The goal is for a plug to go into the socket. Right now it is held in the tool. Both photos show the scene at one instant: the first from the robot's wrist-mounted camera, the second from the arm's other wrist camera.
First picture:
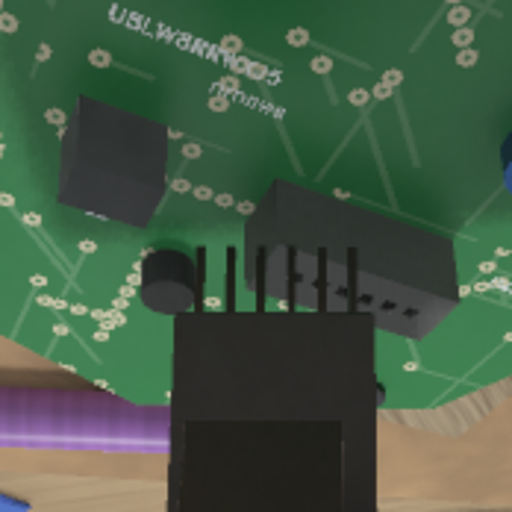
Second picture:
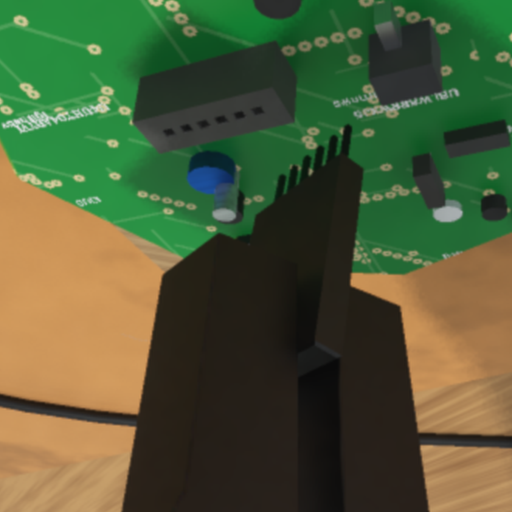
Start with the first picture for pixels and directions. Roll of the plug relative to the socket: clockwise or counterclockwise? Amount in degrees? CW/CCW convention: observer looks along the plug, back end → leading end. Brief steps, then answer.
Across its leading end, its midline runs from (196, 248) to (356, 249)
Matched to the socket, that would run from (202, 227) to (345, 268)
So it's rolled about 29° counterclockwise
Answer: Counterclockwise, 29°
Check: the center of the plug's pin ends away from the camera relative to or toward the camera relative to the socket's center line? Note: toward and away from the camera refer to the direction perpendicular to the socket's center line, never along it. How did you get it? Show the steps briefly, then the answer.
The first picture: leading end at (276, 248), socket at (354, 296)
The second picture: leading end at (314, 152), socket at (212, 122)
Let g be the gap along the axis, d the offset away from the first picture's camera, and s the offset to the right in the first picture
s ≈ -6.7 mm
In the first picture it looks -4.4 mm out along the axis: 0.8 g + 0.6 d + 0.02 s = -4.4
In the second picture it looks 13.1 mm across the axis (right is positive): -0.89 d - 0.47 s = 13.1
Solving: g = 3.1 mm, d = -11.2 mm
Answer: Toward
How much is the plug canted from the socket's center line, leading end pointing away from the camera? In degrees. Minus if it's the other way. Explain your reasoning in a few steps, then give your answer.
Leading end at (276, 248)
10 mm back along its center line: (275, 358)
If it were straight, that would be at (280, 348)
The difference has a component of 11.1 px away from the camera
At about 7.1 px/mm, that's 11.1 / 7.1 = 1.6 mm
Its back end leans asin(1.6 / 10) = 9° that way, so its leading end points toward the camera
Answer: -9
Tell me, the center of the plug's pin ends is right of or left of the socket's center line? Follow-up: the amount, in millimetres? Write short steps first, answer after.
Leading end at (276, 248), socket at (354, 296)
Gap along the axis ≈ 3.2 mm
Pushed straight in, it lands at (275, 219)
Its miss has a component of 74.4 px left
Scale that way ≈ 11.08 px/mm
Offset = 74.4 / 11.08 = 6.7 mm
Answer: Left, 6.7 mm
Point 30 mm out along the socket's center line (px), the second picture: (187, 338)
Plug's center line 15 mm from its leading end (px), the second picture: (298, 244)
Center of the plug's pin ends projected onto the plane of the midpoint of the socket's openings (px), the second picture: (314, 132)
